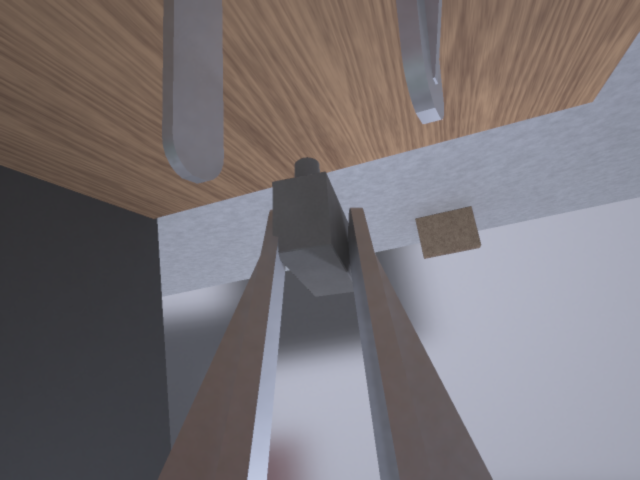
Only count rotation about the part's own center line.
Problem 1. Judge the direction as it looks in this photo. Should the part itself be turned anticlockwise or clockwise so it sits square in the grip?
clockwise

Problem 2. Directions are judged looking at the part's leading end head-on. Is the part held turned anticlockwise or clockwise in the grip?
clockwise
